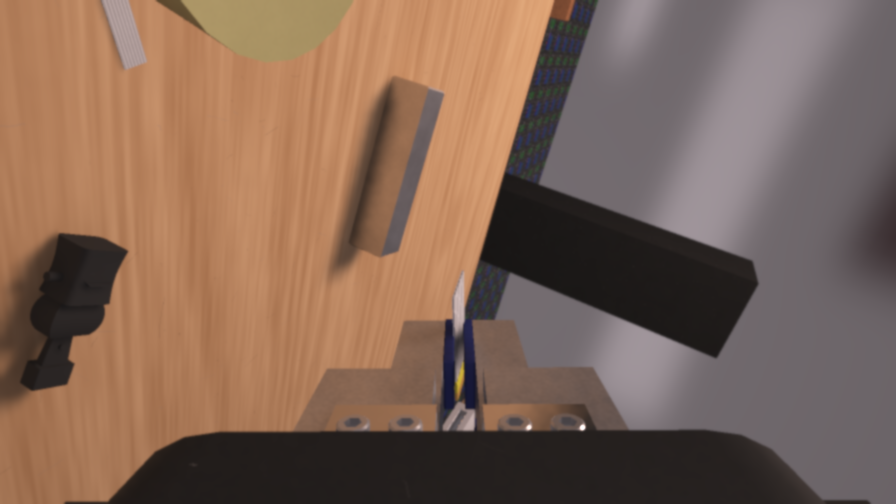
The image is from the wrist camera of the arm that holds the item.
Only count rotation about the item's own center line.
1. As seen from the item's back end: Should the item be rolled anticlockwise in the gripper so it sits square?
yes
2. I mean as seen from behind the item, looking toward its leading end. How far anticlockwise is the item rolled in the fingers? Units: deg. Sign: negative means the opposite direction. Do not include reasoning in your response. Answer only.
-15
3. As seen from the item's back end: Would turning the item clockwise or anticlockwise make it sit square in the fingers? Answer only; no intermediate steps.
anticlockwise
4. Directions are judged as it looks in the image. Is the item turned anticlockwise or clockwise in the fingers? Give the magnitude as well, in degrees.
15° clockwise
